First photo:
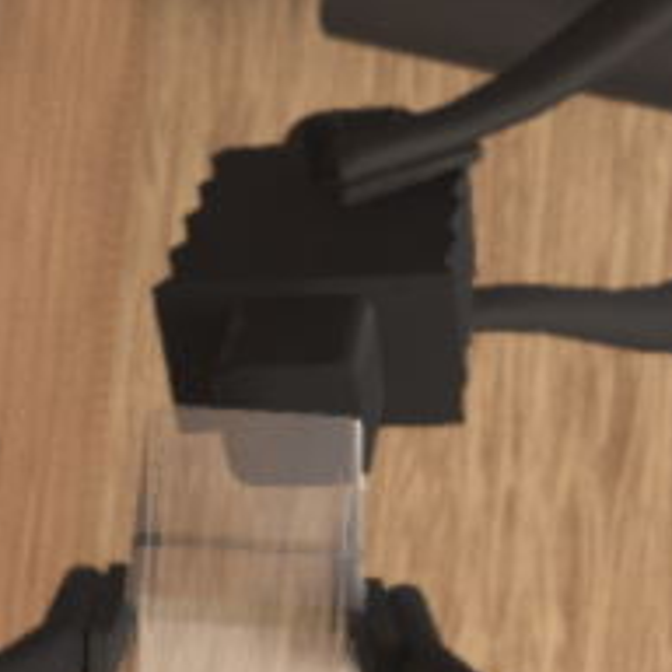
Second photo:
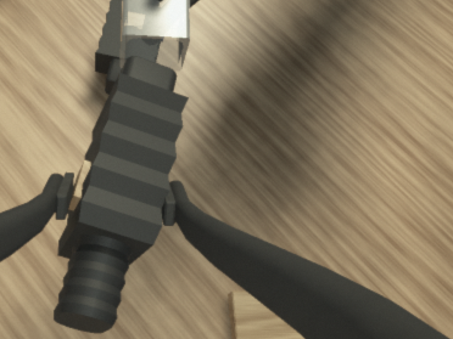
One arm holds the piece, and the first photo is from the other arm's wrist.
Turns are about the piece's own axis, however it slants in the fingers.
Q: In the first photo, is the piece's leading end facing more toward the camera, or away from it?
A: toward
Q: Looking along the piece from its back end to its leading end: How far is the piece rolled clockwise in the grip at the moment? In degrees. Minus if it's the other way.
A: 12.7
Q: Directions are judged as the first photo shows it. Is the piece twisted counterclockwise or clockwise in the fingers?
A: counterclockwise
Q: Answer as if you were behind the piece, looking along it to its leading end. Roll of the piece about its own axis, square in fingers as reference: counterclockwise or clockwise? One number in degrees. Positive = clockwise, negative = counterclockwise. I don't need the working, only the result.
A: 12.7
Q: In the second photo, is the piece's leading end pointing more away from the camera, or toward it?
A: away
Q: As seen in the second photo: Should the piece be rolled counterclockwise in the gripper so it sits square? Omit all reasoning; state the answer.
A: yes
